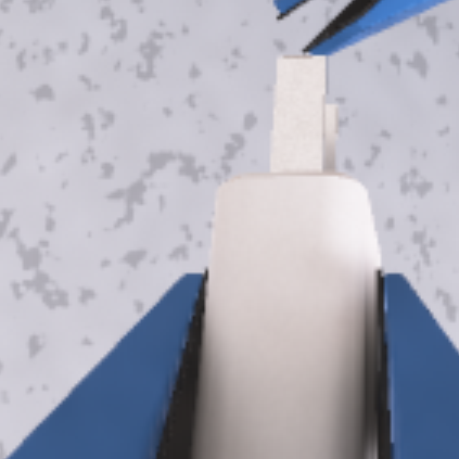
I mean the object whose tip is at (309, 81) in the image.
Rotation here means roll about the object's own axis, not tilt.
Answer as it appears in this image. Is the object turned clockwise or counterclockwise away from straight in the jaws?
counterclockwise
